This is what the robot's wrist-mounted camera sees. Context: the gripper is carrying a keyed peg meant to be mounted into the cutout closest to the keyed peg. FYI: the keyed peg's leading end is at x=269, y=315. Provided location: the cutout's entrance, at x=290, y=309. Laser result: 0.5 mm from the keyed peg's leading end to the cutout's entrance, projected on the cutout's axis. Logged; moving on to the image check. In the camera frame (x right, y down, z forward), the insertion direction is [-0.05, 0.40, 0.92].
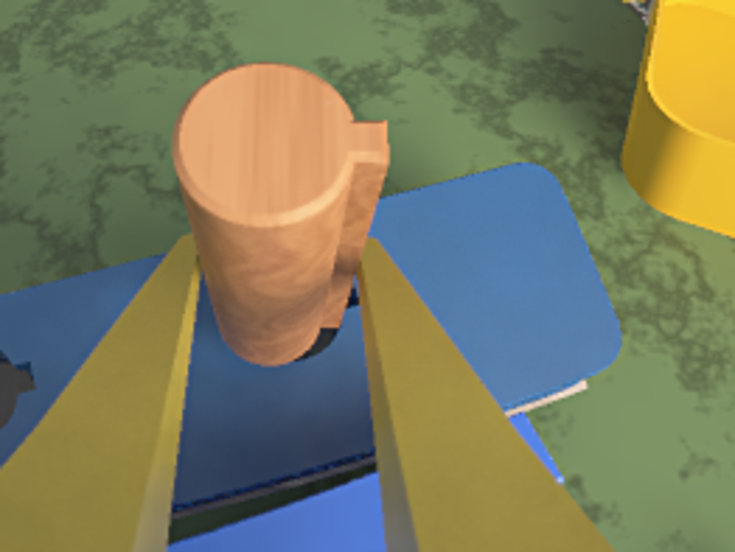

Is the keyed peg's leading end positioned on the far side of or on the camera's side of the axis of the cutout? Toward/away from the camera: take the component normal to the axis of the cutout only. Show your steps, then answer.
Tip at x=269, y=315, cutout at x=290, y=309
Gap along the axis ≈ 0.5 mm
Pushed straight in, it lands at x=269, y=316
Its miss has a component of 9.3 px towards the camera
Scale that way ≈ 3.93 px/mm
Offset = 9.3 / 3.93 = 2.4 mm
=> Camera's side

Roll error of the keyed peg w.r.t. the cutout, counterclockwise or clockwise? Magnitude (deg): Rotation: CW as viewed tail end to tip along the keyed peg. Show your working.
Across its tip, its midline runs from x=214, y=314 to x=325, y=316
Matched to the cutout, that would run from x=215, y=330 to x=322, y=300
So it's rolled about 17° clockwise
=> Clockwise, 17 deg

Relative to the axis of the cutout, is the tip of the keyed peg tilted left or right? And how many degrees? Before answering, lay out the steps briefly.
Tip at x=269, y=315
50 mm back along its center line: x=267, y=244
If it were straight, that would be at x=275, y=241
The difference has a component of 7.8 px left
At about 5.44 px/mm, that's 7.8 / 5.44 = 1.4 mm
Its tail end leans asin(1.4 / 50) = 2° that way, so its tip points right
=> Right, 2 deg
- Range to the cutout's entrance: 19.5 cm
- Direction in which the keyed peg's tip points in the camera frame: [-0.02, 0.39, 0.92]
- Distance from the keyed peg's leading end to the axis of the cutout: 5.3 mm
